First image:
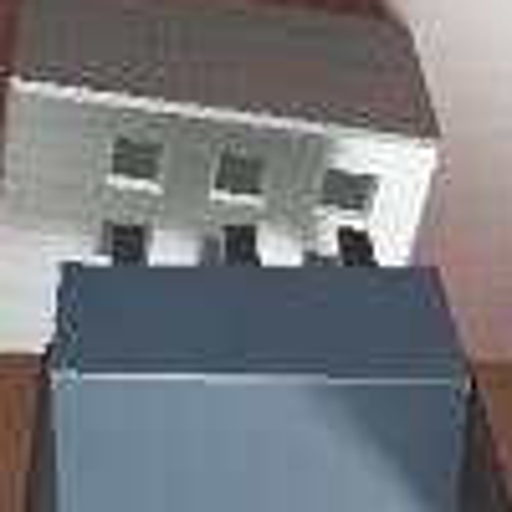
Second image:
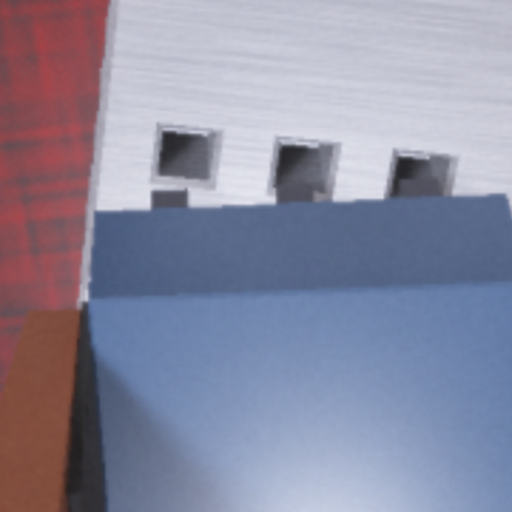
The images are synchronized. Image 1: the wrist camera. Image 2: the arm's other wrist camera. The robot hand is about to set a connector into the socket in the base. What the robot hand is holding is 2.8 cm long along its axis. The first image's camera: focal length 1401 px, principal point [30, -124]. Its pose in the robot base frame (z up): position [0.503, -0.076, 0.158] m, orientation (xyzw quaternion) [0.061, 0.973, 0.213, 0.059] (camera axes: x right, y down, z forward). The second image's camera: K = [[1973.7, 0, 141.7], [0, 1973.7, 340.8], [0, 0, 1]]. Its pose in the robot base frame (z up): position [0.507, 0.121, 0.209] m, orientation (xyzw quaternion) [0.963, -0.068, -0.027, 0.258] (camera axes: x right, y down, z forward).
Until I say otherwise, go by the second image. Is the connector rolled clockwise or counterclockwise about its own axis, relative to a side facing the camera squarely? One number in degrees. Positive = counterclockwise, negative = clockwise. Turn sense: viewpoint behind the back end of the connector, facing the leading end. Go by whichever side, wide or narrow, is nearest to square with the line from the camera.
-4

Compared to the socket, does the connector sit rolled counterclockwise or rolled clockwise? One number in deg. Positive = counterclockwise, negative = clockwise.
10

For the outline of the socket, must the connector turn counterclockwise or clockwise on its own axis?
Clockwise

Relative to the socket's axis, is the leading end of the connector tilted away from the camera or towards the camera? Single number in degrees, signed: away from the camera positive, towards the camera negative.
-2

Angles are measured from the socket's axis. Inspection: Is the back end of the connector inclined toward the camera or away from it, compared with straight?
The back end is inclined 2° away from the camera.

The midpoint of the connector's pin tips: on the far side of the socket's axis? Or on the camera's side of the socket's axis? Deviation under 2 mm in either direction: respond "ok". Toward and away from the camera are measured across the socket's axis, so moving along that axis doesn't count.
ok
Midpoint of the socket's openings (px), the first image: [232, 220]
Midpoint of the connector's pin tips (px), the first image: [239, 283]
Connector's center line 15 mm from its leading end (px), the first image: [247, 381]
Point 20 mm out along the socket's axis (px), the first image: [240, 345]
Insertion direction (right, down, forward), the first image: [0.09, -0.42, 0.90]
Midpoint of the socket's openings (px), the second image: [295, 222]
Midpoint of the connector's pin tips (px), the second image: [295, 253]
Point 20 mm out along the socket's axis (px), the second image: [305, 317]
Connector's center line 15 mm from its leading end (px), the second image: [303, 334]
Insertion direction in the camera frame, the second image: [0.02, -0.50, 0.87]
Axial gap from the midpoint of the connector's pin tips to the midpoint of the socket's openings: 9 mm
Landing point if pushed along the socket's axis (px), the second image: [290, 212]
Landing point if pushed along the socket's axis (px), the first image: [236, 229]
